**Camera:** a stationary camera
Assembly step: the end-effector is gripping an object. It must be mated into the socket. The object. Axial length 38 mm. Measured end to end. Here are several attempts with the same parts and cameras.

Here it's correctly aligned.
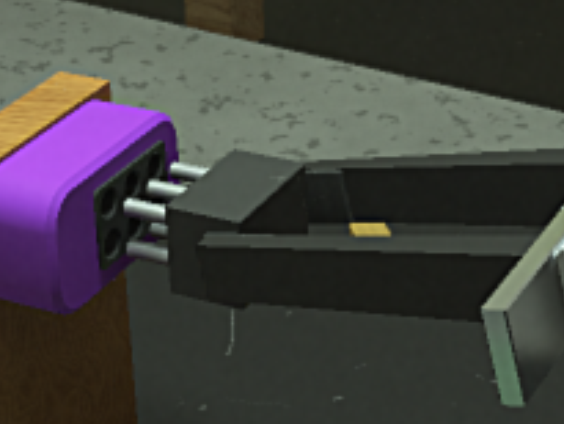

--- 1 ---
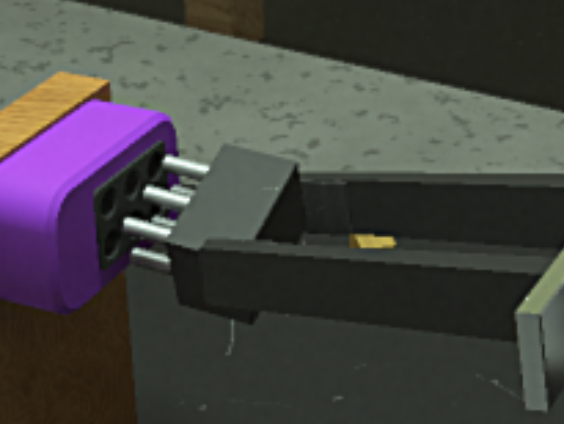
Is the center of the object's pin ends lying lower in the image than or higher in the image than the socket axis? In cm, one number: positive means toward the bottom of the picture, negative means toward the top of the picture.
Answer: 0.04
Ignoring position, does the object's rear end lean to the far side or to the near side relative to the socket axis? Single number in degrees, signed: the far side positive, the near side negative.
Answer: 5
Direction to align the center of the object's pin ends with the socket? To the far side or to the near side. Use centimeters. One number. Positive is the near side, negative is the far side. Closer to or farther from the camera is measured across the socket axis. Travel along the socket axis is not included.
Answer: 0.34
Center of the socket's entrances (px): (134, 204)
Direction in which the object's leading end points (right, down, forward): [-0.89, -0.16, 0.43]
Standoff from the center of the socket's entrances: 0.34 cm

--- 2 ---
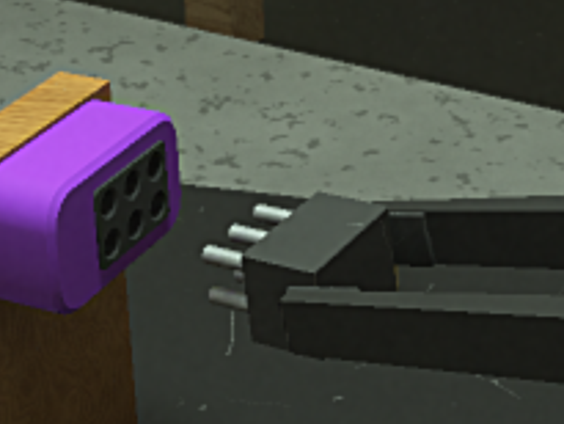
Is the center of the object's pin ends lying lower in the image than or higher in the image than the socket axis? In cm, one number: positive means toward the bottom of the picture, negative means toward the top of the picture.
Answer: 0.68
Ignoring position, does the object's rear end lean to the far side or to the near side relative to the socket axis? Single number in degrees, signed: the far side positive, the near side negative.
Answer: -6
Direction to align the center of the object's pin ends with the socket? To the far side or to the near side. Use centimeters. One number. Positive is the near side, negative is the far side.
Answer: 0.66
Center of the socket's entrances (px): (134, 204)
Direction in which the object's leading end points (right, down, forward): [-0.80, -0.08, 0.59]
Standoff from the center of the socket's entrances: 3.01 cm

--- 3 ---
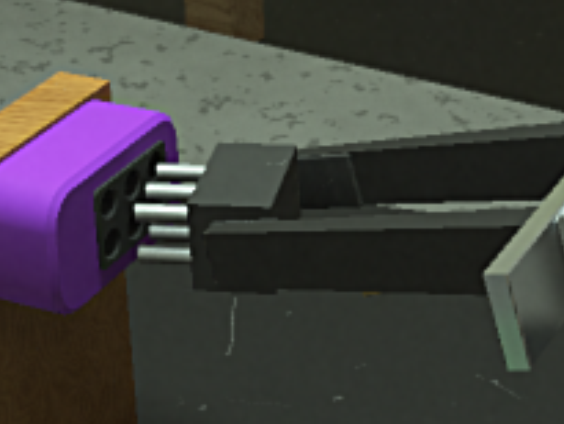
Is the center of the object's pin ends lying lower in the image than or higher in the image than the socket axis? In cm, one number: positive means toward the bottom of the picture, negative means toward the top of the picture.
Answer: 0.11
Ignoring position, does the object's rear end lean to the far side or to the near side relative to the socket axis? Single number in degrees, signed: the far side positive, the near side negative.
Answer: 14
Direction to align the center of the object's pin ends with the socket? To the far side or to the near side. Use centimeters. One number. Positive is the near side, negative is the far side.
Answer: -0.25
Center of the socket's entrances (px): (134, 204)
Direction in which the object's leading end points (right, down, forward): [-0.97, 0.00, 0.25]
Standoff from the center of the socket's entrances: 0.66 cm

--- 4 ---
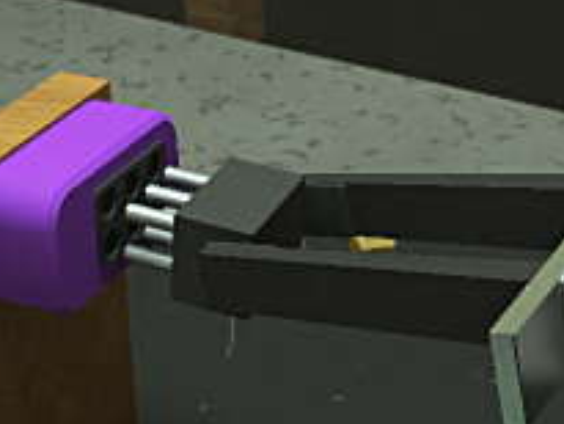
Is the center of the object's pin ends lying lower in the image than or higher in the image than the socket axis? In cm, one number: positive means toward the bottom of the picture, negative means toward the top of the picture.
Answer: 0.14
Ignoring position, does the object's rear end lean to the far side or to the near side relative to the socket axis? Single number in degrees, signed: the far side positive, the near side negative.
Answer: 8
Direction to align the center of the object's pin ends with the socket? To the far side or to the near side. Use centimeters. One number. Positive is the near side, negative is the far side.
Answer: -0.20
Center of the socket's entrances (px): (134, 204)
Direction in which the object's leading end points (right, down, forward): [-0.91, -0.17, 0.39]
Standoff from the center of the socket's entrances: 0.59 cm
